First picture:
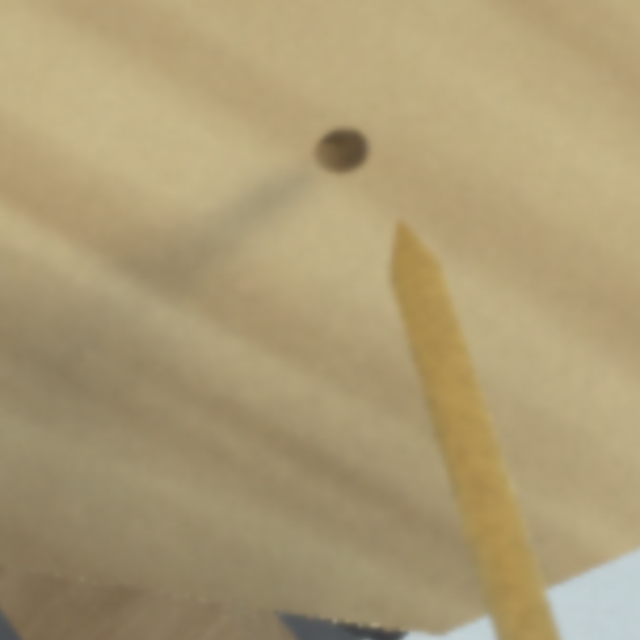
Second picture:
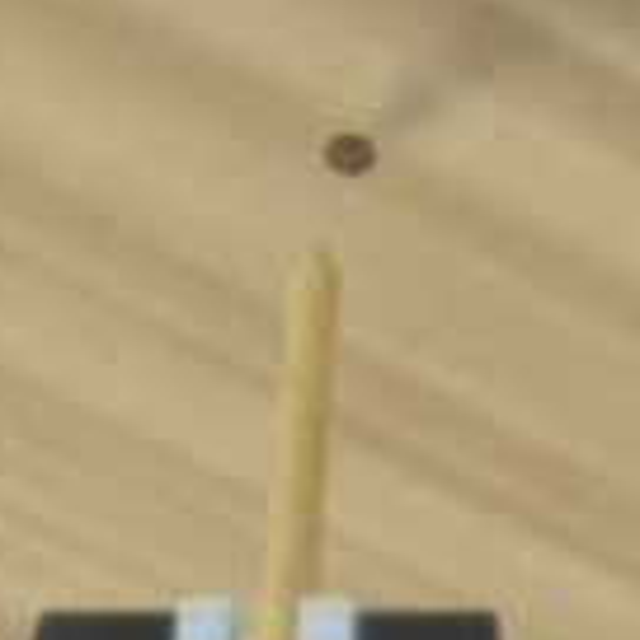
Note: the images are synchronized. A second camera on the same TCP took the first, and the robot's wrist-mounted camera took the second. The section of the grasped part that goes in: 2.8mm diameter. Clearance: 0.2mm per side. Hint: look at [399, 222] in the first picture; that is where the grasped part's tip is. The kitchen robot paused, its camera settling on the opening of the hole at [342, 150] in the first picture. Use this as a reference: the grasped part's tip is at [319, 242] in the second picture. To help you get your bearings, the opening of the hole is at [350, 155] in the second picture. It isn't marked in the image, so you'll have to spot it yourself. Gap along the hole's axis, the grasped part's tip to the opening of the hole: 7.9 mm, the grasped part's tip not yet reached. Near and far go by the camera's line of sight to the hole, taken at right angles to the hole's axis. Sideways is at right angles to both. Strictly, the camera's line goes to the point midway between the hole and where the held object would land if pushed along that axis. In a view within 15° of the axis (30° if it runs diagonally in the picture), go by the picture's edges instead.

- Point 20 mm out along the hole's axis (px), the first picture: [416, 374]
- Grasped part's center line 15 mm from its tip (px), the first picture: [459, 415]
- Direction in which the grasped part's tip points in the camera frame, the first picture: [0.00, -0.57, 0.82]
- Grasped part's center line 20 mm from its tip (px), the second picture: [303, 445]
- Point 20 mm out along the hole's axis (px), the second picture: [338, 361]
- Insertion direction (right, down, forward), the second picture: [0.01, -0.71, 0.71]
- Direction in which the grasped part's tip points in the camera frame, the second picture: [0.01, -0.66, 0.75]
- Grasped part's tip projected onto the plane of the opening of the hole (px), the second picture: [324, 164]
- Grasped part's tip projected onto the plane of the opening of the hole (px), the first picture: [371, 140]
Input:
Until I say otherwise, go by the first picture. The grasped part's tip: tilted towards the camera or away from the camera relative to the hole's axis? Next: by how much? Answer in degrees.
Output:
3° towards
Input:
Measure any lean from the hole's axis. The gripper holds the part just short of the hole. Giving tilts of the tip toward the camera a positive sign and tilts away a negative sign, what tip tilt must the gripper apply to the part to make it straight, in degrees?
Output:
-3°
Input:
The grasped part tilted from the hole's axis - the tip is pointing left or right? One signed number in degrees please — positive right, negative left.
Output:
1
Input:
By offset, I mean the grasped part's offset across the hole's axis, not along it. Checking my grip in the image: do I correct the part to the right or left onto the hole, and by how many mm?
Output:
Left, 1.7 mm
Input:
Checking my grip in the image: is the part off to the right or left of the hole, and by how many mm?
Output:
Right, 1.7 mm
